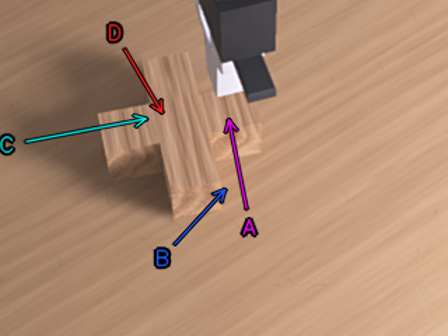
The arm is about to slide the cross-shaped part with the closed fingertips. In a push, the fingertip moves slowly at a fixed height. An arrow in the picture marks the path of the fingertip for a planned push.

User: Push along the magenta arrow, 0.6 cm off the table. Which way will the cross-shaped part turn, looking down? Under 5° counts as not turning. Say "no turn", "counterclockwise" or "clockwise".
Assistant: counterclockwise

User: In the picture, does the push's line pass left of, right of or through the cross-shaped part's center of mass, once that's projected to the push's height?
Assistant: Right of it

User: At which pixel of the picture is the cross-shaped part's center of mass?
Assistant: (181, 133)

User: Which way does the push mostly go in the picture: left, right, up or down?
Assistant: up
